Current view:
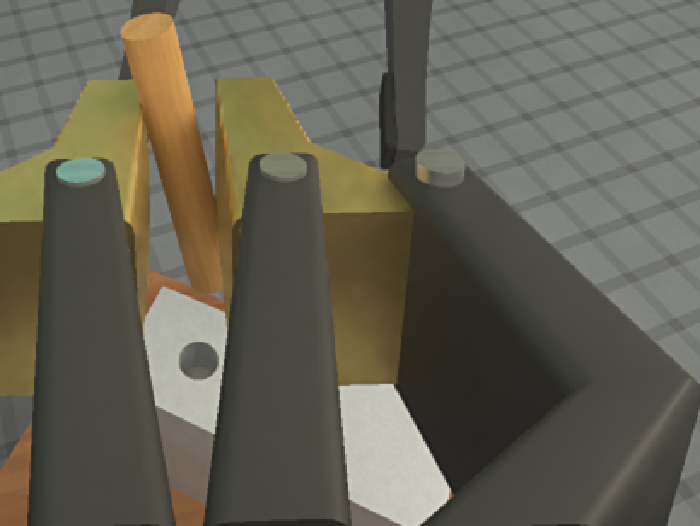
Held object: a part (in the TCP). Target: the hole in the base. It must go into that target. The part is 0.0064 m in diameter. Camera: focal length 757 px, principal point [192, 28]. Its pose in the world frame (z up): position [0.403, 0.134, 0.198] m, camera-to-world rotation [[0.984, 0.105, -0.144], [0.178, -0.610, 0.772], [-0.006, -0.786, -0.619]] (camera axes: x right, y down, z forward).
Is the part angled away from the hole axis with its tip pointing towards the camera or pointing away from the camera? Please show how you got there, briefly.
Tip at [210, 276]
30 mm back along its center line: [167, 107]
If it were straight, that would be at [212, 129]
The difference has a component of 27.5 px away from the camera
At about 5.82 px/mm, that's 27.5 / 5.82 = 4.7 mm
Its back end leans asin(4.7 / 30) = 9° that way, so its tip points towards the camera
Answer: Towards
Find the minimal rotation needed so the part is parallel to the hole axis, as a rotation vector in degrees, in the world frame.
[7, 12, 0]
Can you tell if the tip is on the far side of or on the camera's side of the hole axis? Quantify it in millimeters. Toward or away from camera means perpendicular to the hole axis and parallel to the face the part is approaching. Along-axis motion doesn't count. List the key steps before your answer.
Tip at [210, 276], hole at [198, 360]
Gap along the axis ≈ 39.4 mm
Pushed straight in, it lands at [208, 406]
Its miss has a component of 46.2 px towards the camera
Scale that way ≈ 5.47 px/mm
Offset = 46.2 / 5.47 = 8.4 mm
Answer: Camera's side, 8.4 mm
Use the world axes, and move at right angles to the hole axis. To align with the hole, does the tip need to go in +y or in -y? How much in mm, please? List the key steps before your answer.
Move right ≈ -1.9 mm, along [0.99, 0.16, 0.00]
Move away from the camera ≈ 8.5 mm, along [-0.16, 0.99, 0.00]
y: -1.9 × 0.16 + 8.5 × 0.99 = 8.1 mm
Answer: +y, 8.1 mm
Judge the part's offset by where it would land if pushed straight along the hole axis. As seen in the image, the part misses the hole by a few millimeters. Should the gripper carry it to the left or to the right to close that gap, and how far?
To the left, 1.9 mm
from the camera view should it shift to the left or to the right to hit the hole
to the left
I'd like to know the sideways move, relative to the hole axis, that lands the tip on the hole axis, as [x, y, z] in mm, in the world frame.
[-3.2, 8.0, 0.0]
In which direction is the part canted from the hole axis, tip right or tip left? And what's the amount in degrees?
Right, 11°
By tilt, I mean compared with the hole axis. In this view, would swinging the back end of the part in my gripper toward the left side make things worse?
Yes
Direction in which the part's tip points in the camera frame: [0.19, 0.86, 0.47]
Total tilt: 14°
